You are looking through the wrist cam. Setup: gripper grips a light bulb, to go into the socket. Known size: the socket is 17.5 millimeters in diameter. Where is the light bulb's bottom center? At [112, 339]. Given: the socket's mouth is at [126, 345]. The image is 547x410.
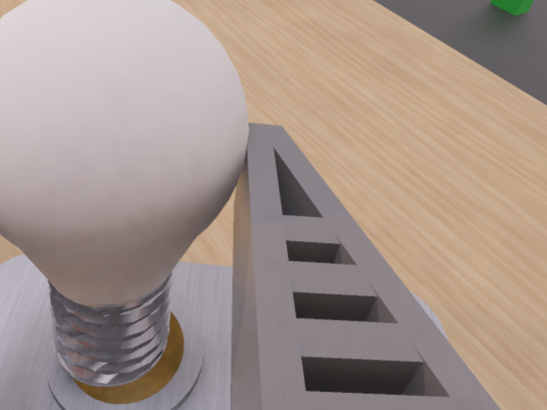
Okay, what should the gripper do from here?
Tilt the light bulb's top 2.6° left and 9.6° toward the camera, pivoting on its bottom. Shift the light bulb 2.0 mm right and 0.5 mm toward the camera. Then push it straight in.

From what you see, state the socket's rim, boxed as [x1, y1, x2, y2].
[67, 295, 184, 404]

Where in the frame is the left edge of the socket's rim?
[66, 355]

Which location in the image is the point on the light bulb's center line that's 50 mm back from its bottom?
[107, 17]

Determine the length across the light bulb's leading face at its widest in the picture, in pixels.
106 px

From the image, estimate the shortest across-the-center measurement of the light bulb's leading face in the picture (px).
84 px

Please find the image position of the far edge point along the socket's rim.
[122, 296]

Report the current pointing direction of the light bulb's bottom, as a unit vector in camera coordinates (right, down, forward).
[-0.11, 0.86, 0.51]

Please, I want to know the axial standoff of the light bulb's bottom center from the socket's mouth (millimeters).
1.5 mm

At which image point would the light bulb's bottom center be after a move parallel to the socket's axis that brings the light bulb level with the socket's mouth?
[113, 344]
